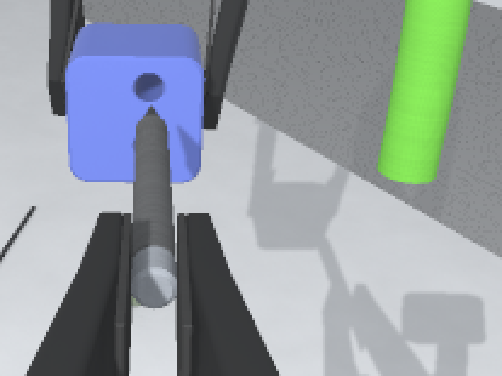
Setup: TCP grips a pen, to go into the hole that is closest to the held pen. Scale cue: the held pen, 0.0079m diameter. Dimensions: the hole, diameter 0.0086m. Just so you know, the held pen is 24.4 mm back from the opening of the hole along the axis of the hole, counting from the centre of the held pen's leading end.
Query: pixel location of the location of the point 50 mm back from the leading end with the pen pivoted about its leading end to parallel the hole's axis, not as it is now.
(149, 185)

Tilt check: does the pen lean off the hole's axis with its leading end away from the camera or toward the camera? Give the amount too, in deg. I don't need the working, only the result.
Away, 1°

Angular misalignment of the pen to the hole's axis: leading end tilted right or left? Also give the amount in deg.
Left, 1°

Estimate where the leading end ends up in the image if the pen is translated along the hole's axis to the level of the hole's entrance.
(151, 77)

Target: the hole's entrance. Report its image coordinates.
(149, 88)

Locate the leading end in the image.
(151, 106)

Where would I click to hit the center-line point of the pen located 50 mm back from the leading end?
(152, 180)

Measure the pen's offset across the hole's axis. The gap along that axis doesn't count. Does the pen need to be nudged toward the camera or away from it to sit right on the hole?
Away from it

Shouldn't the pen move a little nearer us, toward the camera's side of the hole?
No
